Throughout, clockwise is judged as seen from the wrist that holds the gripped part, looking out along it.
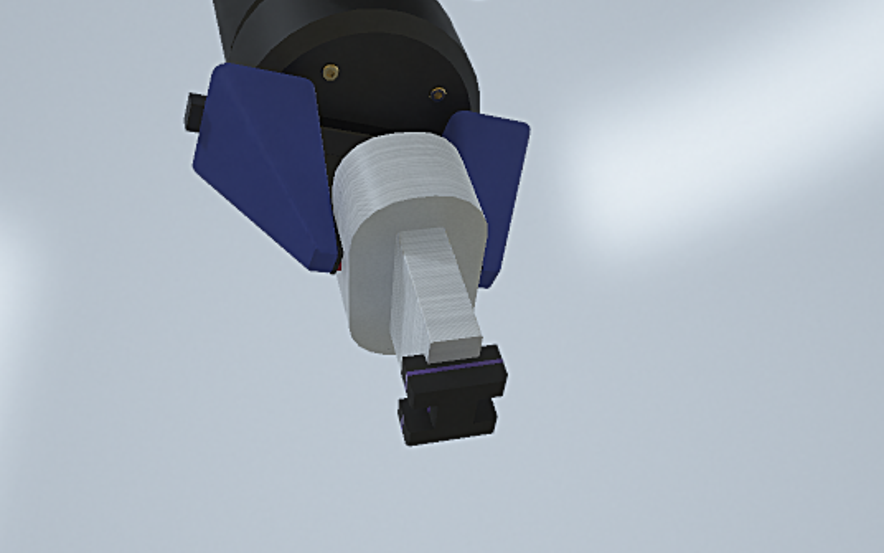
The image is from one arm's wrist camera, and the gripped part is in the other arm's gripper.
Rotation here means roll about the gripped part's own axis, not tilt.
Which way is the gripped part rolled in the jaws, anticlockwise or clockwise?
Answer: Clockwise
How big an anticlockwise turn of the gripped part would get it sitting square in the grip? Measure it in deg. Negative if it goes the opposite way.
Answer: 17.7
